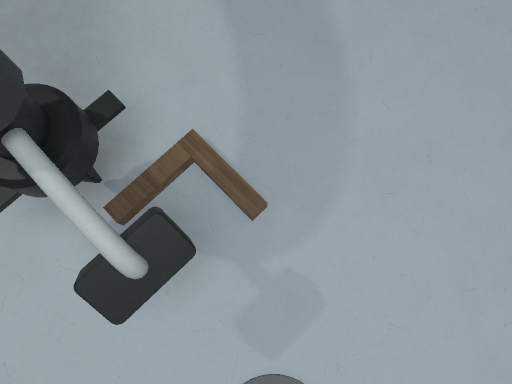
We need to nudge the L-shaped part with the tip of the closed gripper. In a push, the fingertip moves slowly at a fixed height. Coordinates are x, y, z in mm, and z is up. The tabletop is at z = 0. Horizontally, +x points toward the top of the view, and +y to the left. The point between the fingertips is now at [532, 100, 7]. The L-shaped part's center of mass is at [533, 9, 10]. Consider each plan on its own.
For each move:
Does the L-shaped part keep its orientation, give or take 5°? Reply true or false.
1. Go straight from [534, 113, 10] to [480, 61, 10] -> false
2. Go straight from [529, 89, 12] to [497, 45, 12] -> false
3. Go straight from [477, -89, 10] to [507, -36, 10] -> true
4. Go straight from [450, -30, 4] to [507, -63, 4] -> false
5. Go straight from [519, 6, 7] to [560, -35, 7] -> false
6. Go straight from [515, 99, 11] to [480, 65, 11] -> false
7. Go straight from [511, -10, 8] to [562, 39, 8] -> true
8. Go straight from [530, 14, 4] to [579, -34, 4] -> true
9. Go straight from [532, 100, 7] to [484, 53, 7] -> false
